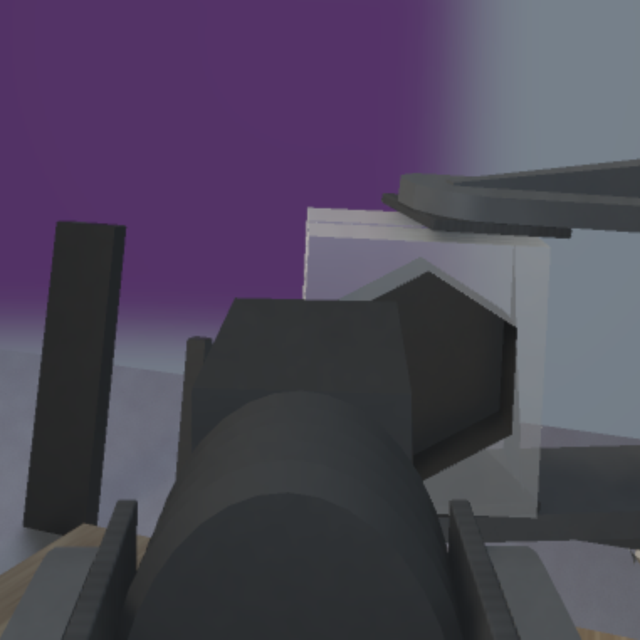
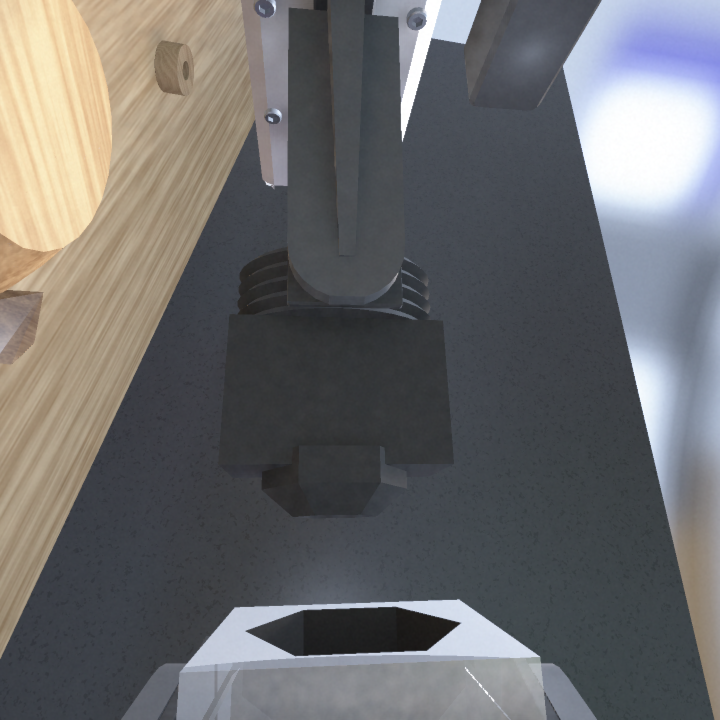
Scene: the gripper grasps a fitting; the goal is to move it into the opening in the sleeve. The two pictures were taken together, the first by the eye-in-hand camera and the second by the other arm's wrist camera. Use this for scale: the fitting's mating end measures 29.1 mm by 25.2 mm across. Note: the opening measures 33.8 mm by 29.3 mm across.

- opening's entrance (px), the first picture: [423, 377]
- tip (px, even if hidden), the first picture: [316, 436]
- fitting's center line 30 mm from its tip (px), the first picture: [303, 567]
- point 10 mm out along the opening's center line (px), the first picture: [432, 404]
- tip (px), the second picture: [335, 516]
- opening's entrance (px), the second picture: [354, 626]
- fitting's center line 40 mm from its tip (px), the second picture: [335, 328]
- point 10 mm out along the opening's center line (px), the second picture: [353, 558]
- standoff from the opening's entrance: 16.0 mm
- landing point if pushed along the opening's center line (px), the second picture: [335, 606]
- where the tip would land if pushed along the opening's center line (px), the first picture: [314, 388]

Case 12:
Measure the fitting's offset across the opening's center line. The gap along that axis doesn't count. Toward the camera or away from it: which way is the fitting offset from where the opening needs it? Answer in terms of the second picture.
Away

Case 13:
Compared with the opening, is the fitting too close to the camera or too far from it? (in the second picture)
Too far

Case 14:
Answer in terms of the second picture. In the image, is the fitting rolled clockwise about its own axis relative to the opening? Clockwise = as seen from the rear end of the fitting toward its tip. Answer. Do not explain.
no

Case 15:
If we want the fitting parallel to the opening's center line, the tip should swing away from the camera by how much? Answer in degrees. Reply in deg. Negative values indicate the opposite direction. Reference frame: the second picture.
4
